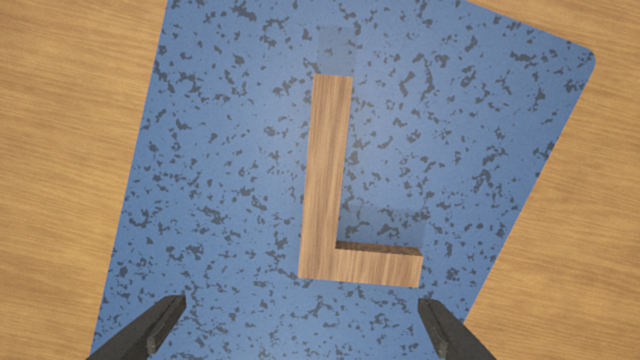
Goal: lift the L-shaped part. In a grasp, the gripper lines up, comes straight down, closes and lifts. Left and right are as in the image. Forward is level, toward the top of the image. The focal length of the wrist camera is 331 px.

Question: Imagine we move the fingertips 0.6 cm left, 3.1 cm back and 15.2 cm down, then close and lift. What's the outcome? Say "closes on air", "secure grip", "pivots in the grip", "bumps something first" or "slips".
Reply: secure grip

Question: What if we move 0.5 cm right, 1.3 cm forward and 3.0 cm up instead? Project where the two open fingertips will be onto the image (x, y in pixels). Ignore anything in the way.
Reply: [144, 327] and [485, 333]

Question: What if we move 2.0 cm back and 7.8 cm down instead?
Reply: [247, 251] and [375, 252]

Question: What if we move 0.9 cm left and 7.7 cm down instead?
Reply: [228, 216] and [360, 217]
